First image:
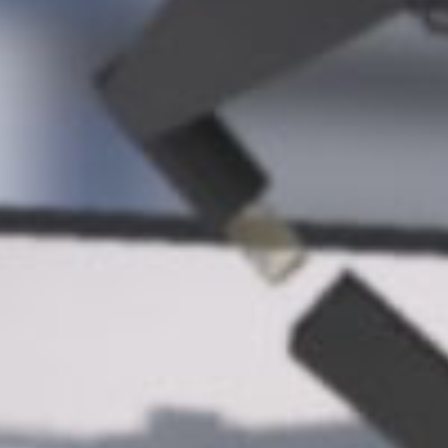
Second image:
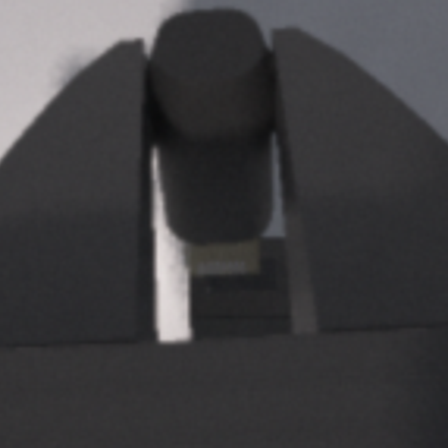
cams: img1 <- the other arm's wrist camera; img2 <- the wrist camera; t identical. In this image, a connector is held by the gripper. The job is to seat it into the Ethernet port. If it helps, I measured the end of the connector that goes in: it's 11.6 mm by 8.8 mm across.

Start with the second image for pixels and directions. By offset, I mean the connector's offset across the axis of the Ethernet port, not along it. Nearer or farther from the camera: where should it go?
farther
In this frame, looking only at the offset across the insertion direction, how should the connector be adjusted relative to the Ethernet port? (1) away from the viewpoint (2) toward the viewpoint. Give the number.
1
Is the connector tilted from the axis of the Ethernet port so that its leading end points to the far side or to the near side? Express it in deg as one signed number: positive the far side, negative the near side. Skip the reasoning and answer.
9
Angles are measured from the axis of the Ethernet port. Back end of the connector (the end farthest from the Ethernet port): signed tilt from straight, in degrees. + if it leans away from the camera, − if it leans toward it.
-9°
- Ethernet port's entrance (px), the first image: (317, 308)
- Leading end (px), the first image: (294, 266)
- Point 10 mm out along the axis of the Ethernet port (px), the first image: (278, 274)
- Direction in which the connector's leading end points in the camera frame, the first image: [0.63, 0.75, 0.22]
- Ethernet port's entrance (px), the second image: (242, 274)
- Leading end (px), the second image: (221, 257)
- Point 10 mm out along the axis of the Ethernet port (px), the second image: (242, 236)
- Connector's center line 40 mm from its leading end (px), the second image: (211, 96)
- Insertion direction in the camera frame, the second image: [0.07, 0.71, 0.70]
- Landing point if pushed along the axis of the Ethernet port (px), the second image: (222, 292)
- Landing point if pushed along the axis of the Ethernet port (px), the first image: (331, 298)
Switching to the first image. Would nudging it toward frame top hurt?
Yes
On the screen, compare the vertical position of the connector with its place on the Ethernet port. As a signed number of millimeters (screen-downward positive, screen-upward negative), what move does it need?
+3 mm
